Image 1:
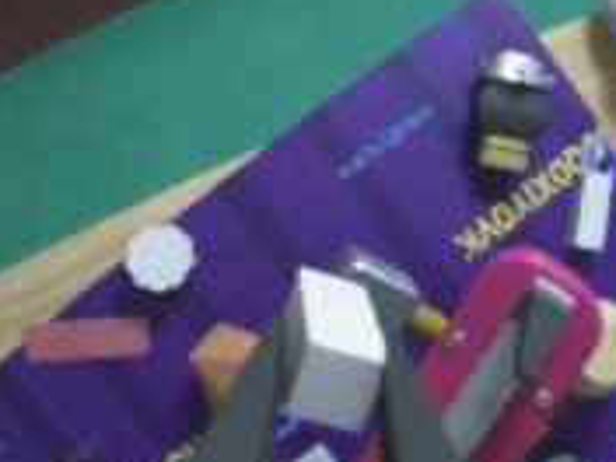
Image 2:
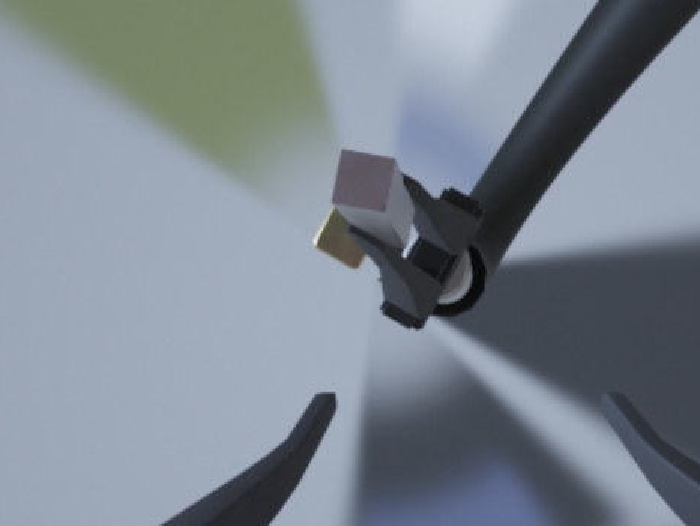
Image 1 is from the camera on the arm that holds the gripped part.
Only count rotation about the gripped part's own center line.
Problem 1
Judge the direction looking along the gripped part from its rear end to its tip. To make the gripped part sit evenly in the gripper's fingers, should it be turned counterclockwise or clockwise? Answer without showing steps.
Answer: Counterclockwise
